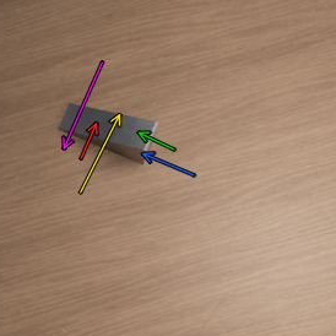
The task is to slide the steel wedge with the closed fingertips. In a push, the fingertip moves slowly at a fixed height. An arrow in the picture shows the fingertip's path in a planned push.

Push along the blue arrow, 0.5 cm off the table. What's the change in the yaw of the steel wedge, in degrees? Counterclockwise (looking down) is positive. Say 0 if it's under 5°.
0
